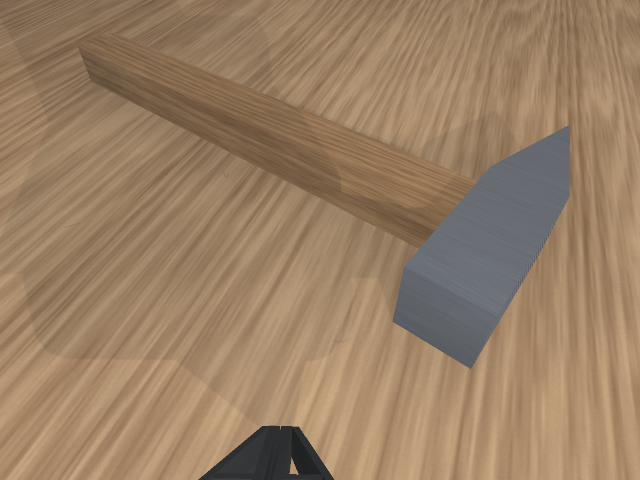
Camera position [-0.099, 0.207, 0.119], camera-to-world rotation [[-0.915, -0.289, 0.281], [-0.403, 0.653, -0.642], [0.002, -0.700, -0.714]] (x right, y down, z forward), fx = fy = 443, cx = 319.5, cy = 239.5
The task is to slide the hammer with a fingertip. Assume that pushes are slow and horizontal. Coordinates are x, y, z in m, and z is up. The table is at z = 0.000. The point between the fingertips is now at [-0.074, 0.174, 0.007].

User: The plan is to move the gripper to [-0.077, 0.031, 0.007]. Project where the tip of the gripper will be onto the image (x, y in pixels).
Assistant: [433, 144]

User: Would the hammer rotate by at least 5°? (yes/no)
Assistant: yes
